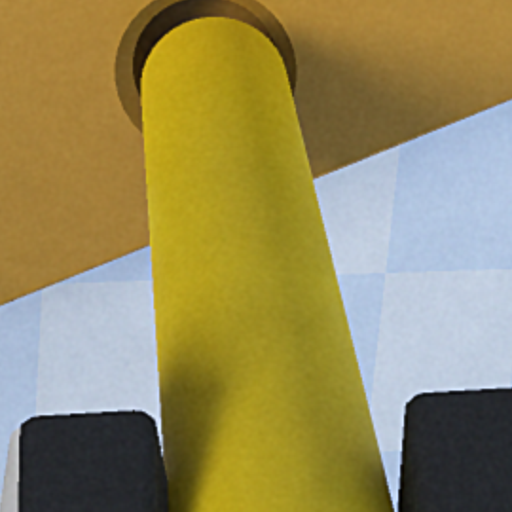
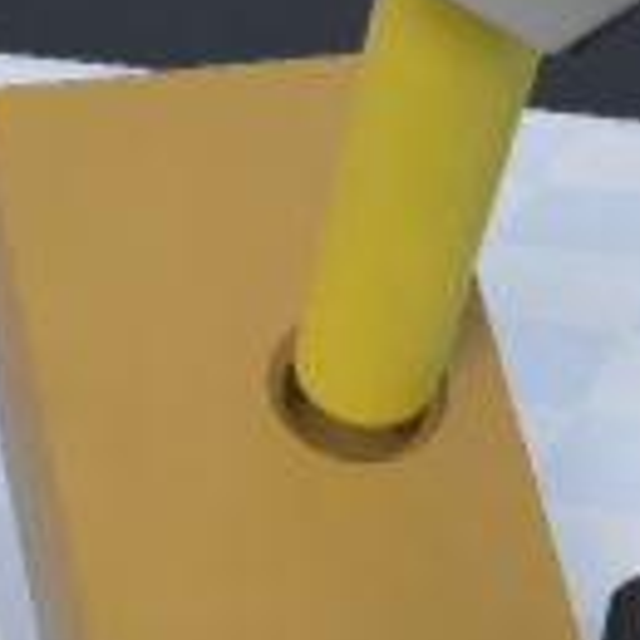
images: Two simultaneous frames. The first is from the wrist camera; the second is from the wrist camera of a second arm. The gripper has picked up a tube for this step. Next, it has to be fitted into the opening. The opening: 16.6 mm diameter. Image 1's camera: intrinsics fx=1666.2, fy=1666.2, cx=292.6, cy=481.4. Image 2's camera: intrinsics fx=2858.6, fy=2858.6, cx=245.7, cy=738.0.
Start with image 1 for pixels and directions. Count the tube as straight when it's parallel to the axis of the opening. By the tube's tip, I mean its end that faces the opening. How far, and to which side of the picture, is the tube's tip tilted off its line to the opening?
2° to the left
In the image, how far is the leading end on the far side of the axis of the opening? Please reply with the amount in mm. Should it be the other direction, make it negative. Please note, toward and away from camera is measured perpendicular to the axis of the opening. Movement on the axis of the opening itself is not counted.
0.4
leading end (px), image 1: (214, 88)
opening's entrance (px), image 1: (206, 74)
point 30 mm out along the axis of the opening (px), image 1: (210, 195)
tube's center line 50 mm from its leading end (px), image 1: (248, 313)
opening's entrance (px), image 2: (358, 385)
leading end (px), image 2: (367, 364)
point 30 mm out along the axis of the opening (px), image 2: (405, 224)
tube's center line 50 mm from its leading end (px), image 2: (450, 55)
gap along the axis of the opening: 3.0 mm
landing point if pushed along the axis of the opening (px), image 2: (362, 379)
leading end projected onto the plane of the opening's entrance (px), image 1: (214, 77)
